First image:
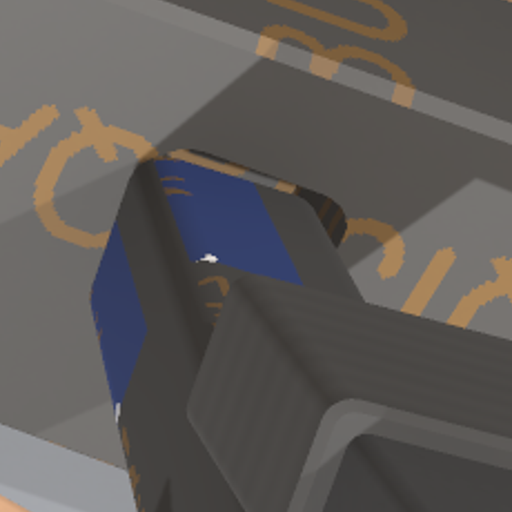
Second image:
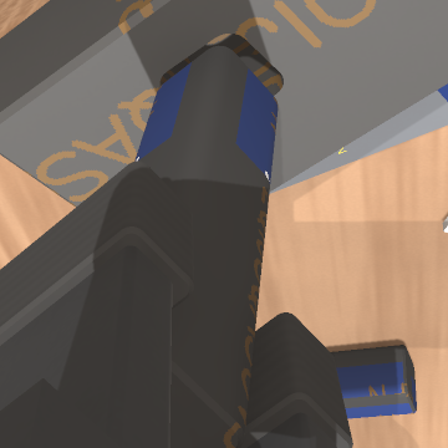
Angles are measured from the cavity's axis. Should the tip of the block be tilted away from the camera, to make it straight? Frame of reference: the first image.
No

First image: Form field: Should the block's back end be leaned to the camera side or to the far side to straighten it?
The back end should be leaned 19° to the far side.

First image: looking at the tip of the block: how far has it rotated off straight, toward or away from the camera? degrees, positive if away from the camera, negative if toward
+19°

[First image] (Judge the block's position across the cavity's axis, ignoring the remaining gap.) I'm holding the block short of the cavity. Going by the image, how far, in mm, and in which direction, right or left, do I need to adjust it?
1.7 mm, right

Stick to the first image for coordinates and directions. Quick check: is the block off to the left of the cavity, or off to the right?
It's off to the left.

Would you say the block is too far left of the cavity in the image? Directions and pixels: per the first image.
Yes

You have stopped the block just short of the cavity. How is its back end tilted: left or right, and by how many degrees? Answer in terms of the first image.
Right, 7°

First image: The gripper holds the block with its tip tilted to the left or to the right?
The tip is tilted to the left.

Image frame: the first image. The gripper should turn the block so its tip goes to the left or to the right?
So the tip goes to the right.

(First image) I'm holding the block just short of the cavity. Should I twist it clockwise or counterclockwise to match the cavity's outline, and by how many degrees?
Clockwise, 3 degrees.

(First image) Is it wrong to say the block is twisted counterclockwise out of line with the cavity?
No
